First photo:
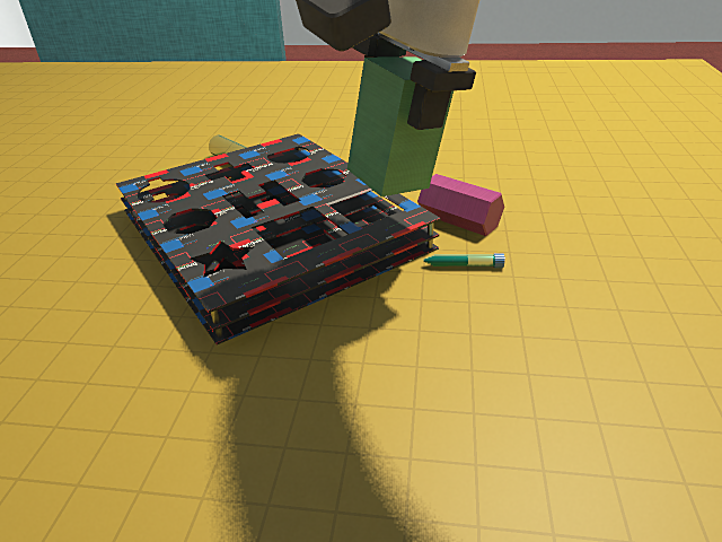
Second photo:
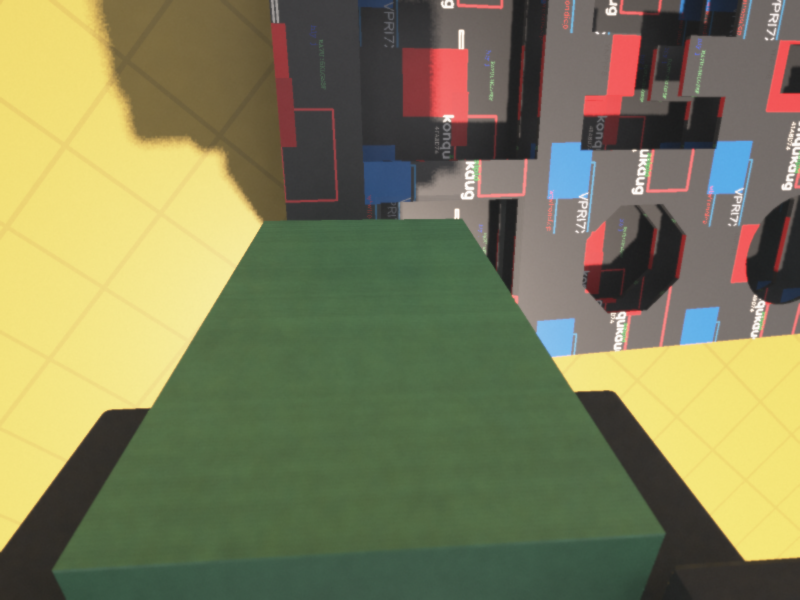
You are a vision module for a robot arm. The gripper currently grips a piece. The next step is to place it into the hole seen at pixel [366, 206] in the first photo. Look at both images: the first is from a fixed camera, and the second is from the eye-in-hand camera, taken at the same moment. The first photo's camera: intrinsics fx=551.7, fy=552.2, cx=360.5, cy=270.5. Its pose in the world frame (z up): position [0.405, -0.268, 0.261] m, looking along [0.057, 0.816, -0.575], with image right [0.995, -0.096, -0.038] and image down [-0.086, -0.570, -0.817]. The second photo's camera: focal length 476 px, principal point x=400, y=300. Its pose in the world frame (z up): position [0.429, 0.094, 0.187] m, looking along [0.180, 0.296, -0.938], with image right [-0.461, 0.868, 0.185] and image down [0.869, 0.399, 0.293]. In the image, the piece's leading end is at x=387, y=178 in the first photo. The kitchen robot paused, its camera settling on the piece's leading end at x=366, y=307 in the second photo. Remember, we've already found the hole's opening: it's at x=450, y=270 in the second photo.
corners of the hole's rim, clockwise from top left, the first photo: x=328, y=204, x=373, y=188, x=405, y=208, x=359, y=226
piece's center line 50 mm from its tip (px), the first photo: x=400, y=117
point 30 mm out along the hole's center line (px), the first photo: x=365, y=174
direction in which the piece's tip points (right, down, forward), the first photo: [-0.16, 0.81, 0.57]
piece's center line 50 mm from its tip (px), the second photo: x=370, y=446
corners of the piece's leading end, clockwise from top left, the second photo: x=264, y=220, x=462, y=218, x=450, y=378, x=284, y=384
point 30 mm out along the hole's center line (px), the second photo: x=479, y=294
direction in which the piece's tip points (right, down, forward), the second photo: [-0.07, -0.45, 0.89]
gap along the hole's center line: 40 mm
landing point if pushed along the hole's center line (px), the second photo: x=352, y=271
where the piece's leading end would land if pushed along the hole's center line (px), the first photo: x=388, y=222
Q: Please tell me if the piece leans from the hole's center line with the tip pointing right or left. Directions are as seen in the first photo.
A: left
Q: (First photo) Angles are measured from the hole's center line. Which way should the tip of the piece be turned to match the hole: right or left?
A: Right
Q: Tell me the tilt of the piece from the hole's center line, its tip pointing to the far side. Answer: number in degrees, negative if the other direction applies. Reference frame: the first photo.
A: +0.1
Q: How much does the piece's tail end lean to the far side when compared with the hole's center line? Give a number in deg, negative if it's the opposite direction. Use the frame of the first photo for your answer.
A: -0.1
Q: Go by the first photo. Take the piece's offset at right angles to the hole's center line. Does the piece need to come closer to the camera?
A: No.
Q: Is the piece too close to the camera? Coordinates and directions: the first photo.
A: Yes.
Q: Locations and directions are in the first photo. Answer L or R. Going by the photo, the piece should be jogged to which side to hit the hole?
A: L
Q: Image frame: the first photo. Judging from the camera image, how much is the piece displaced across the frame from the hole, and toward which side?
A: 18 mm toward the right
